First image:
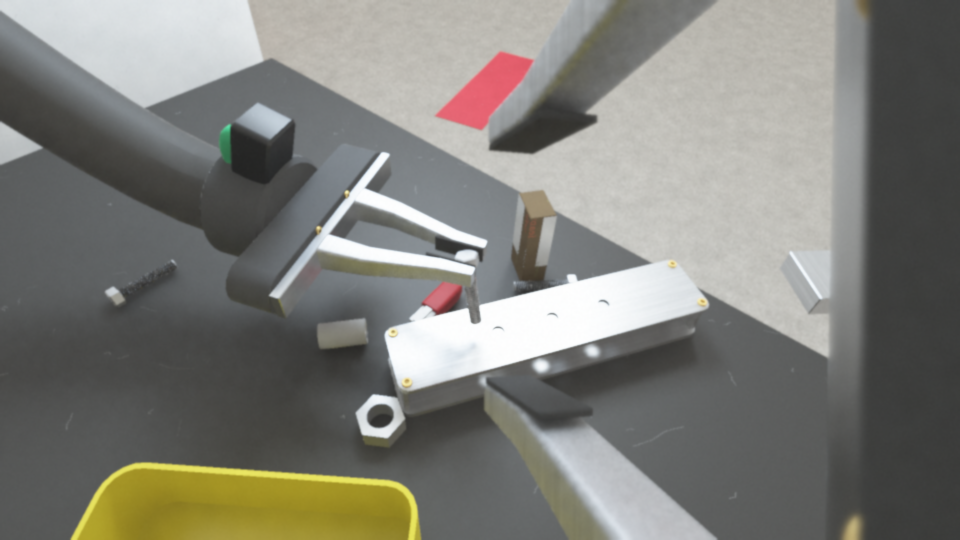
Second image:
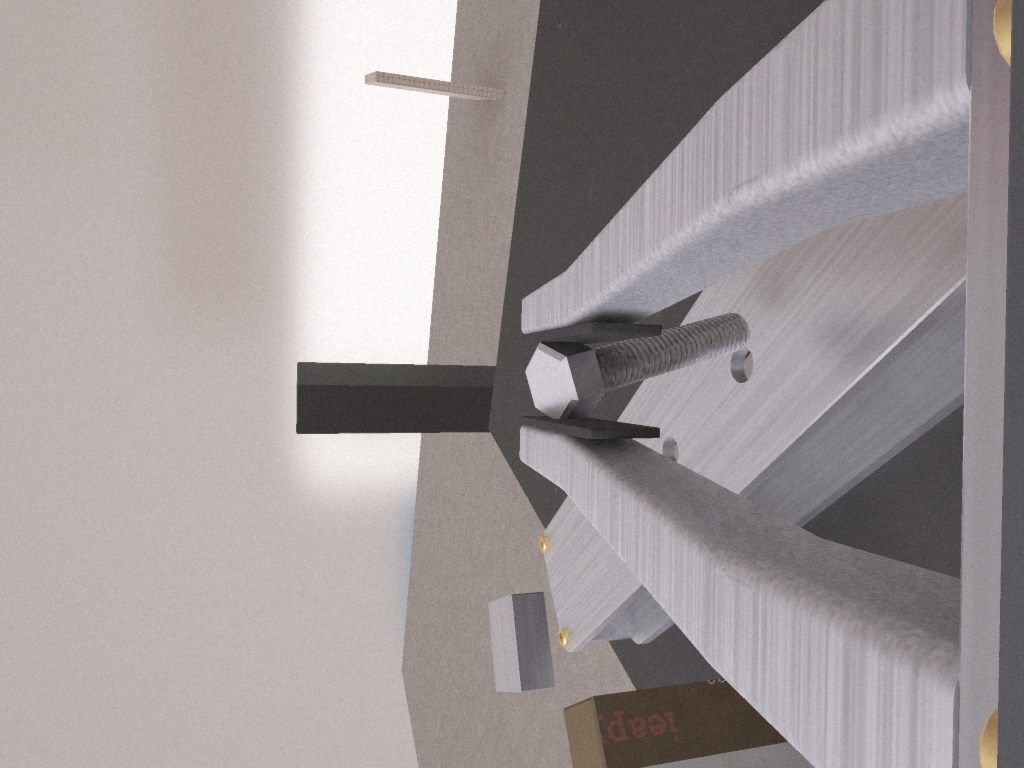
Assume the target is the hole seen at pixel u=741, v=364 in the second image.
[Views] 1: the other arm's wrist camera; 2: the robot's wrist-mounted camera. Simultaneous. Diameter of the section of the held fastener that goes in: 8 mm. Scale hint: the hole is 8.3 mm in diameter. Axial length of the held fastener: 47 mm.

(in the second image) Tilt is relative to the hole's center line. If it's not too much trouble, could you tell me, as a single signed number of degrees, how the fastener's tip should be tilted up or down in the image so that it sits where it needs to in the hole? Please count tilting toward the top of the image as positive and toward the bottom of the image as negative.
-13°

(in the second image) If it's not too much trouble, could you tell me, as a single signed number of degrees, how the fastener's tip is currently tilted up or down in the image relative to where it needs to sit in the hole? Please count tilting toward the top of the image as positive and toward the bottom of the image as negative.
+13°

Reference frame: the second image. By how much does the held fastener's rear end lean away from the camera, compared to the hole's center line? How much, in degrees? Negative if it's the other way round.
-15

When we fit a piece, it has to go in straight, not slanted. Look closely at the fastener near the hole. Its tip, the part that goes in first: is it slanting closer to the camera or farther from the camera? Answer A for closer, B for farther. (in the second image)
B

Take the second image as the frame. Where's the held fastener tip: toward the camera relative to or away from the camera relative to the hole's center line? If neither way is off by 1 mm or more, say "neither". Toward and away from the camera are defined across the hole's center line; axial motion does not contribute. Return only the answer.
toward
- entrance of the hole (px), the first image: x=498, y=330
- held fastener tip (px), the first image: x=475, y=321
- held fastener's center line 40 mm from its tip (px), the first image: x=467, y=265
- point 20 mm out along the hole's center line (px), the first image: x=500, y=311
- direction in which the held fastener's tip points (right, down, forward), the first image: [0.12, 0.86, 0.49]
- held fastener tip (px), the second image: x=734, y=331
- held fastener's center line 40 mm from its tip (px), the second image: x=581, y=375
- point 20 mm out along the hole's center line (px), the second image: x=662, y=362
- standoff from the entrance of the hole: 11.6 mm
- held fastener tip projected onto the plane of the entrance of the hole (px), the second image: x=782, y=333
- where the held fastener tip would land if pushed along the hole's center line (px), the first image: x=475, y=332
